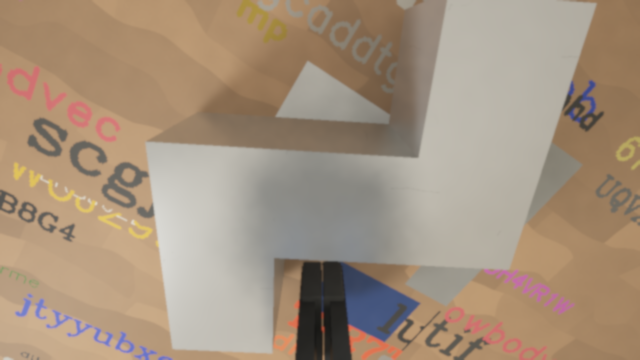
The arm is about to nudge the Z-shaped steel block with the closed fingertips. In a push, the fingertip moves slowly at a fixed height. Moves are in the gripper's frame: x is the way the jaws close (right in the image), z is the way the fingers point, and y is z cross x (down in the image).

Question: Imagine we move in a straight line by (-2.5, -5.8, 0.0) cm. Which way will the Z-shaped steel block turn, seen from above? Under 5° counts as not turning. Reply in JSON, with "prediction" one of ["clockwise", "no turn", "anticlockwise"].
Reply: {"prediction": "clockwise"}

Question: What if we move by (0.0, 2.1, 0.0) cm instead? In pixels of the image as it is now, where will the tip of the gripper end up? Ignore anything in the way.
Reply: (323, 336)

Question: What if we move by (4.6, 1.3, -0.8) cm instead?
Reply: (456, 336)

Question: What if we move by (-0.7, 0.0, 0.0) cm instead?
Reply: (302, 292)
